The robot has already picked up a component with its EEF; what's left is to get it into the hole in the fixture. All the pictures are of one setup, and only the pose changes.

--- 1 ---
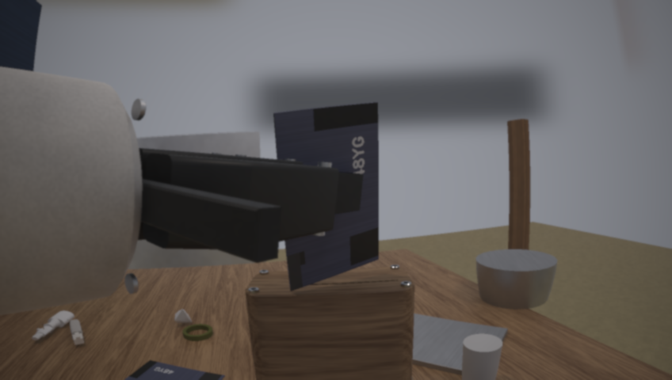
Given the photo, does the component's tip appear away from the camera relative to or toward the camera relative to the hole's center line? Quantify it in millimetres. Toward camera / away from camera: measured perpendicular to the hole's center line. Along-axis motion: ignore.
0 mm
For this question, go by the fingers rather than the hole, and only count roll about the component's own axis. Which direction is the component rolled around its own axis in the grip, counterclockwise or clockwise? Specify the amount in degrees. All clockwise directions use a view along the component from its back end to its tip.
26 degrees clockwise
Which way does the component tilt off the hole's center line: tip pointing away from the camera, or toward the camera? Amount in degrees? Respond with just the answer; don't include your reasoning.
15 degrees away

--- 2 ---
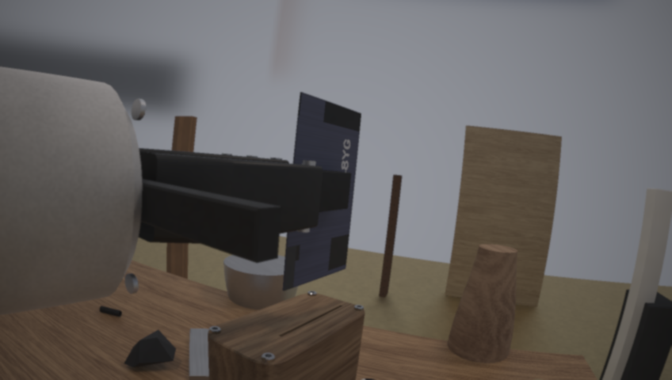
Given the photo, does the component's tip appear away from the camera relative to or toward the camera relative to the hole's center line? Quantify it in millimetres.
0 mm
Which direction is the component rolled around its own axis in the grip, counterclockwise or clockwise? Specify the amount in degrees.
0 degrees
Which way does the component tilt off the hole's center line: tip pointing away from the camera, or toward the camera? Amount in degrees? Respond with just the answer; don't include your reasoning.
0 degrees

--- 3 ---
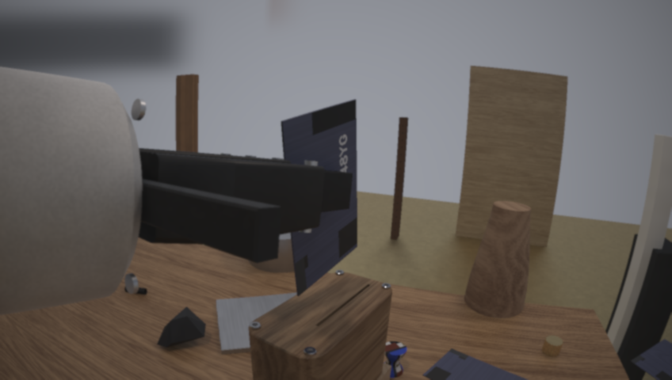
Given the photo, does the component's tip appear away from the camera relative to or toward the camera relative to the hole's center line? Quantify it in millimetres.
6 mm away
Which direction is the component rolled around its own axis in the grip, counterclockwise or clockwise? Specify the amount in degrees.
3 degrees clockwise
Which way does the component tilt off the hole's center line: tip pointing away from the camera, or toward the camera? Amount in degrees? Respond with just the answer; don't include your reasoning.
11 degrees away

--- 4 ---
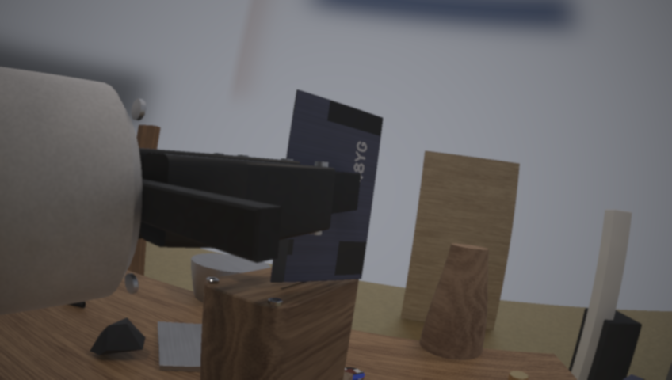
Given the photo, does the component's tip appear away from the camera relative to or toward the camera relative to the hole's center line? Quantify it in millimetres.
5 mm toward
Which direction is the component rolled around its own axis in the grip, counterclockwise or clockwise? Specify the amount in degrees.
21 degrees clockwise
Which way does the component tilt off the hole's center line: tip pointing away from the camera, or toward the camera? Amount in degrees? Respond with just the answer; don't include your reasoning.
0 degrees

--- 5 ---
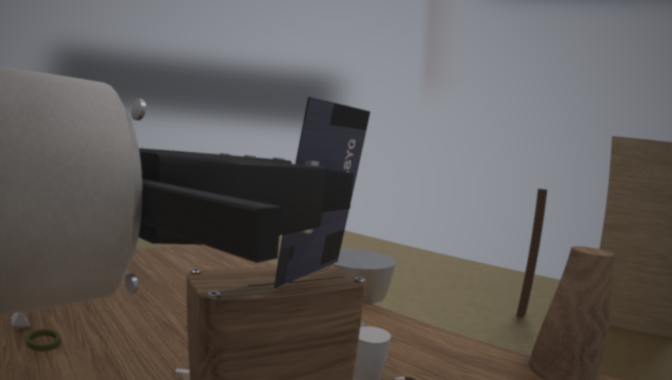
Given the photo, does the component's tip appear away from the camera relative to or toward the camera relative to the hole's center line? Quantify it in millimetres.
7 mm away
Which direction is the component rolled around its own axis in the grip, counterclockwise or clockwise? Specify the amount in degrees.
0 degrees
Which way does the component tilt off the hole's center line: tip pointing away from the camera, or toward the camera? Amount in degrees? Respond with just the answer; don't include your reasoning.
8 degrees away
